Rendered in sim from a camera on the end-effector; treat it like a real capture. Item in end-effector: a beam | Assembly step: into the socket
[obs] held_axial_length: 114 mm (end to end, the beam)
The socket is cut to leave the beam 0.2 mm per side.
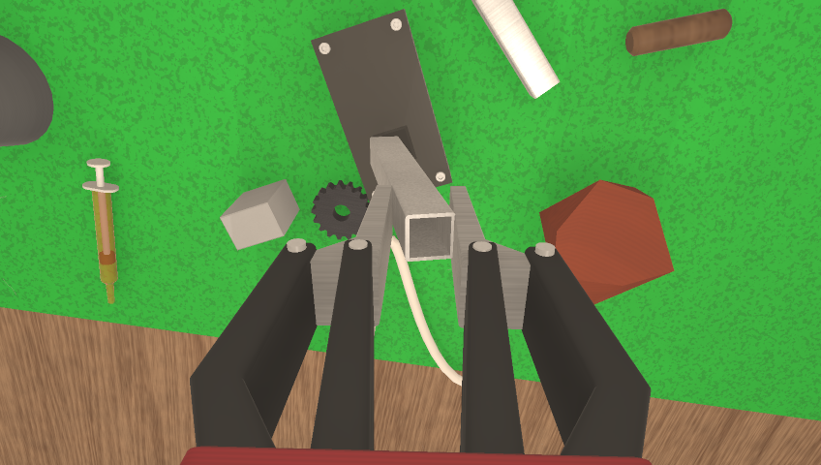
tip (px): [384, 151]
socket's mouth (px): [395, 147]
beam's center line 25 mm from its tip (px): [391, 163]
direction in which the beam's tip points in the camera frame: [-0.17, -0.38, 0.91]
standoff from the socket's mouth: 10.8 mm
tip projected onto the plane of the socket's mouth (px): [385, 145]
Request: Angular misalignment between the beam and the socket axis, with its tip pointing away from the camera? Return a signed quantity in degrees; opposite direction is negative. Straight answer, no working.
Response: 4
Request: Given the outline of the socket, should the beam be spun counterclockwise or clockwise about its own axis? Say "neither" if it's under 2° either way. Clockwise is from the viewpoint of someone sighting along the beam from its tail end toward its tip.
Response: counterclockwise
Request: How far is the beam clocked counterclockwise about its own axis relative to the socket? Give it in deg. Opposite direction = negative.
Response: -17
